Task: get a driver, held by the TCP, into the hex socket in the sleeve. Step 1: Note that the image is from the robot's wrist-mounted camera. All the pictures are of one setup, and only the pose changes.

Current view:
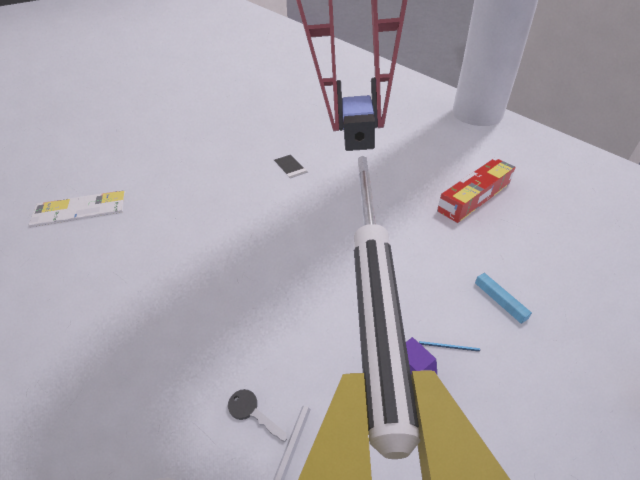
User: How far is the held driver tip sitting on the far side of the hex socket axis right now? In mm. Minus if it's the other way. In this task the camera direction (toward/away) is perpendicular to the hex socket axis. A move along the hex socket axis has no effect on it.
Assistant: 0.0

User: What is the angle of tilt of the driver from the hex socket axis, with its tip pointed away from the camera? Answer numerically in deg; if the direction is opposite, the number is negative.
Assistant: 0
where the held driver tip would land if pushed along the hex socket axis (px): [359, 136]

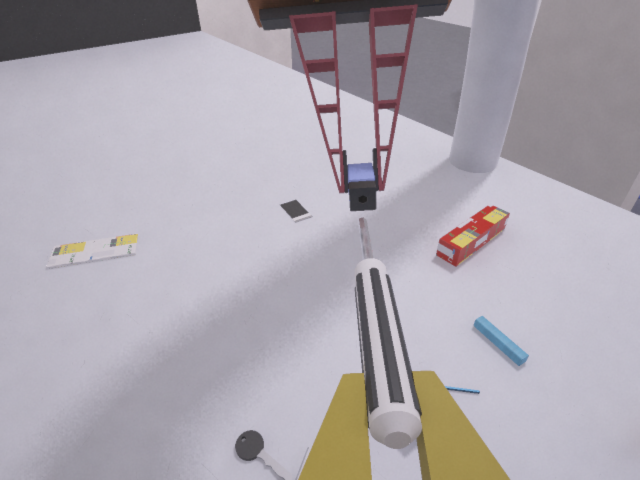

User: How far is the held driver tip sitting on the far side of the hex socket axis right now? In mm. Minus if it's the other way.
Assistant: -3.2

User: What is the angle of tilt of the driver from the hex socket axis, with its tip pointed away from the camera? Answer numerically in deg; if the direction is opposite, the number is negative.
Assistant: 14
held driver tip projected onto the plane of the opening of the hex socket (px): [359, 194]
